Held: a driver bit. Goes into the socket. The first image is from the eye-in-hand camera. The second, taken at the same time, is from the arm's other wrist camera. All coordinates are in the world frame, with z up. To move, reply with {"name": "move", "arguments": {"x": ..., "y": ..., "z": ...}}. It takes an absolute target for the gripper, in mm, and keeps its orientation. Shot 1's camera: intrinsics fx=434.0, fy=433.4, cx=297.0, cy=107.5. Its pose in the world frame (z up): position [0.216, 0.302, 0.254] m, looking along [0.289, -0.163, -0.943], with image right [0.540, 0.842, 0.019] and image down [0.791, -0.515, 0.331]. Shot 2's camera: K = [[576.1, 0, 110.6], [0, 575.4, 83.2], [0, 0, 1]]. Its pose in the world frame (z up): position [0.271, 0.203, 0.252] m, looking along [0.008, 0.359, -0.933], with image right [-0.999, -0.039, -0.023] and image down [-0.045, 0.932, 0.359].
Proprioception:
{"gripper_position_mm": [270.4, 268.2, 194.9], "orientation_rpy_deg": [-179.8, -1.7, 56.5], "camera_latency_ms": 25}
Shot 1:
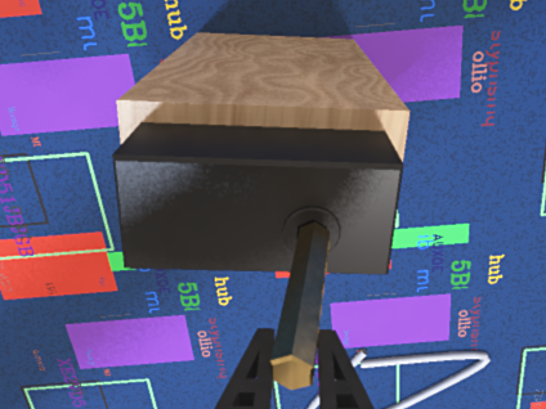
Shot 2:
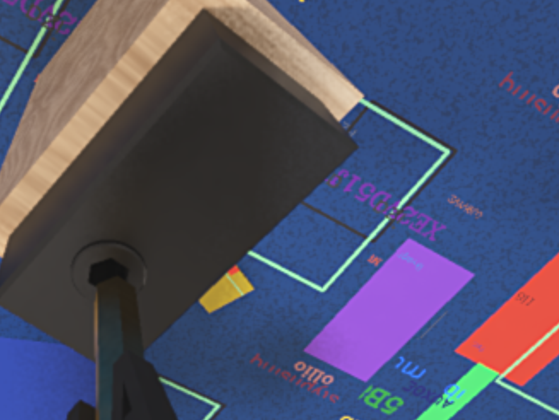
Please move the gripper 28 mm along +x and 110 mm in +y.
{"name": "move", "arguments": {"x": 298.4, "y": 378.2, "z": 194.9}}
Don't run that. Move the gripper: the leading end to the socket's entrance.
{"name": "move", "arguments": {"x": 271.7, "y": 266.7, "z": 191.9}}
